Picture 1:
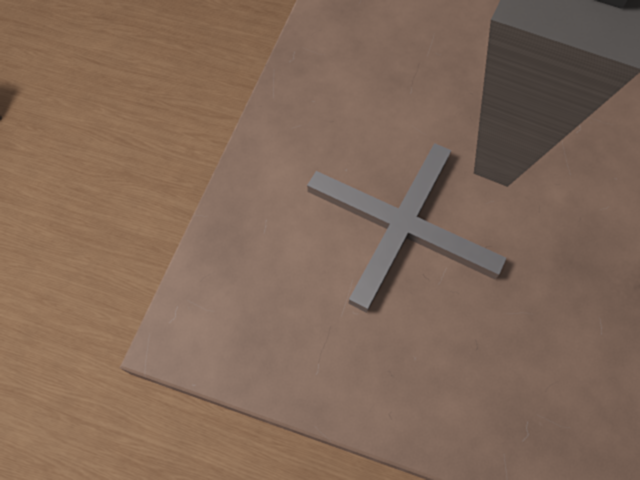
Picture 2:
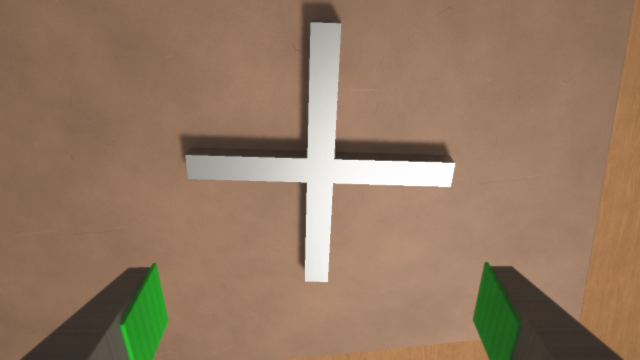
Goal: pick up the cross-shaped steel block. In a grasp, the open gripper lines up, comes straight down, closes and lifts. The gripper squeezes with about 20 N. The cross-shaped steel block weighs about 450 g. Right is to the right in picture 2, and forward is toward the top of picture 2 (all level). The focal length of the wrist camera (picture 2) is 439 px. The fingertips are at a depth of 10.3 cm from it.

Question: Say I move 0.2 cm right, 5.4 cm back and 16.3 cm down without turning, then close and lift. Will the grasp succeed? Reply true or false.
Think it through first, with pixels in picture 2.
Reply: Open fingertips: (264, 181) and (383, 180)
Their height above the table: 0.7 cm
Way in: a finger hits the cross-shaped steel block at (262, 171).
Answer: false
